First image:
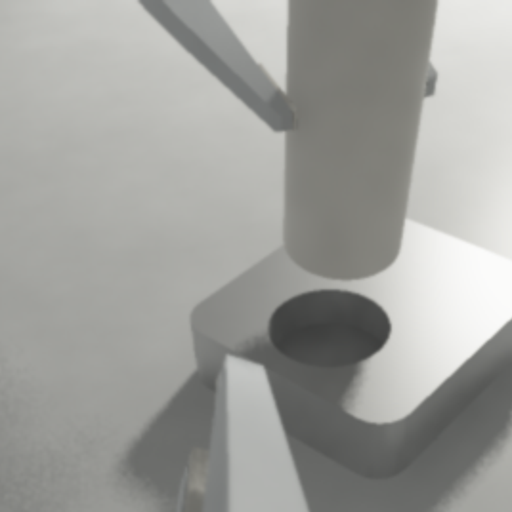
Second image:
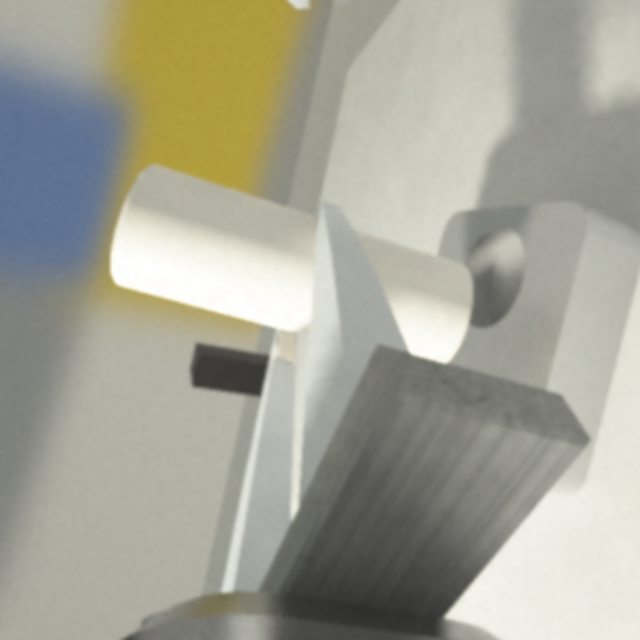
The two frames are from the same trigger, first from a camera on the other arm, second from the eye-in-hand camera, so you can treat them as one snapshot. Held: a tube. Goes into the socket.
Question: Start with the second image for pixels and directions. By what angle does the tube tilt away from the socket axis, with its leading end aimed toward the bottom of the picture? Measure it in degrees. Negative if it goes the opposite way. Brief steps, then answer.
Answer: Leading end at (443, 315)
50 mm back along its center line: (314, 276)
If it were straight, that would be at (315, 285)
The difference has a component of 7.3 px toward the top of the picture
At about 2.94 px/mm, that's 7.3 / 2.94 = 2.5 mm
Its rear end leans asin(2.5 / 50) = 3° that way, so its leading end points toward the bottom of the picture
Answer: 3
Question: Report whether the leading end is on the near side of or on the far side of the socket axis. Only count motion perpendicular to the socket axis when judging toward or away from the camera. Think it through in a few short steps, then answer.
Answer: The second image: leading end at (443, 315), socket at (488, 277)
The first image: leading end at (342, 239), socket at (329, 326)
Let g be the gap along the axis, d the offset away from the second image's camera, and s the offset downward in the second image
s ≈ 18.2 mm
In the second image it looks 11.3 mm out along the axis: 0.82 g + 0.57 d - 0.03 s = 11.3
In the first image it looks 28.8 mm out along the axis: 0.78 g - 0.4 d + 0.49 s = 28.8
Solving: g = 20.8 mm, d = -9.1 mm
Answer: Near side
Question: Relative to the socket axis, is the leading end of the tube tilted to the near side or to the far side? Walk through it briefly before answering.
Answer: If it were straight, the tube would be seen about 59° from end-on
It's seen about 66° from end-on
Its rear end leans 66 - 59 = 7° to the far side, so its leading end points to the near side
Answer: Near side
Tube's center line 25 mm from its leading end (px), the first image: (347, 177)
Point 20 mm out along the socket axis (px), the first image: (329, 277)
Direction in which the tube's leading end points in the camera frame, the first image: [-0.03, 0.61, 0.79]
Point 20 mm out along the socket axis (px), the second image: (445, 265)
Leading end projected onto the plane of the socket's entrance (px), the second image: (490, 325)
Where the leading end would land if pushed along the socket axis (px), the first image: (341, 290)
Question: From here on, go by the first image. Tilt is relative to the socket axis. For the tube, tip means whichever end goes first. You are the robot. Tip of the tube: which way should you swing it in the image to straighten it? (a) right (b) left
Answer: a
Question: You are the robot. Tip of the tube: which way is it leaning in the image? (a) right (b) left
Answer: b
